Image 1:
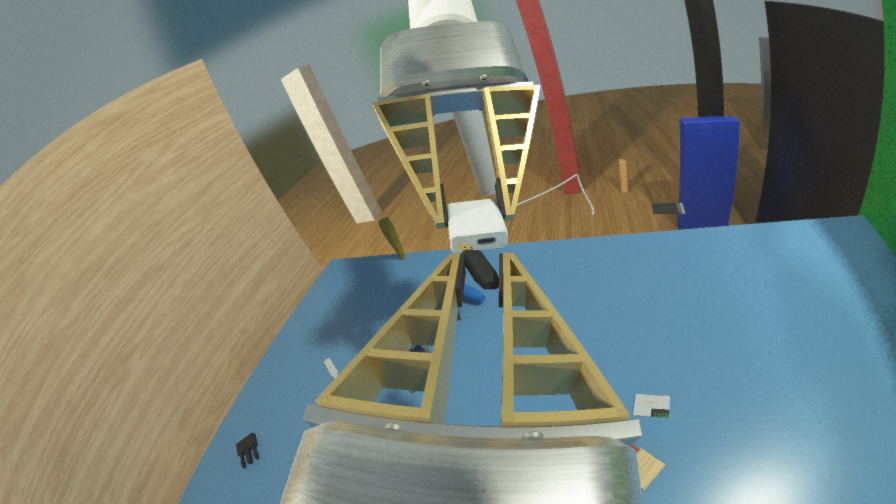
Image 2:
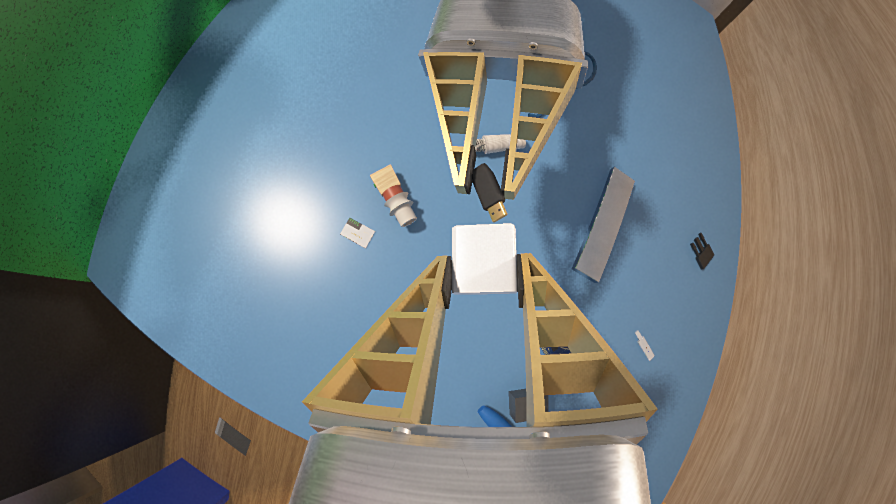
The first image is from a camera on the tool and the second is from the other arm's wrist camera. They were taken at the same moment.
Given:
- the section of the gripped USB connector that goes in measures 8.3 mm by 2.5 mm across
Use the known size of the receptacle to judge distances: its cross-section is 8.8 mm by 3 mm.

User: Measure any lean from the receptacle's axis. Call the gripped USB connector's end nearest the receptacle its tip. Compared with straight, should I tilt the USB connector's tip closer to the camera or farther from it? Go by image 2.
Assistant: Farther from the camera.
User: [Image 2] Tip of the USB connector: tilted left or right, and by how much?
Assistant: Right by 18°
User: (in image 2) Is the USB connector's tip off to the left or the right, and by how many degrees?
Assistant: The right, 18°
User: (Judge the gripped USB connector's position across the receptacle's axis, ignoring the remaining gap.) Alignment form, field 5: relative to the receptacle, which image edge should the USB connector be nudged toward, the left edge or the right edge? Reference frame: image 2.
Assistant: Left edge
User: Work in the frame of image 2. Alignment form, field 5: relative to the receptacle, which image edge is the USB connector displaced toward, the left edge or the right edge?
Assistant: Right edge
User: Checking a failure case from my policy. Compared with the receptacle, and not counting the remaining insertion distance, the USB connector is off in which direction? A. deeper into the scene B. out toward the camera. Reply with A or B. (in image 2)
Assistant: B
